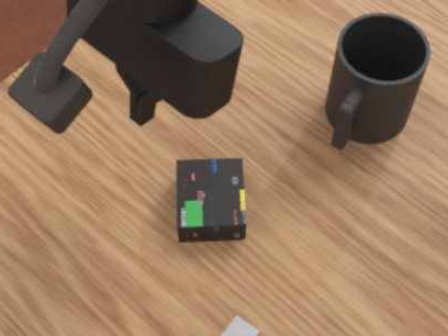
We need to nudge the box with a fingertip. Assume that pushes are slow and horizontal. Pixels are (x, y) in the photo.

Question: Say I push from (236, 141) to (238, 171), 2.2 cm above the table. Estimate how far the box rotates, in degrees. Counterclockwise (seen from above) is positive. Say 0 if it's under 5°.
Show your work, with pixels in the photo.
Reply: In the photo, it goes mostly down.
The center of mass is at (210, 200). Projected to the push's height, it's at (210, 195).
The push's line passes right of the center of mass.
Pushing down, right of the center of mass, turns it clockwise.
Answer: -15
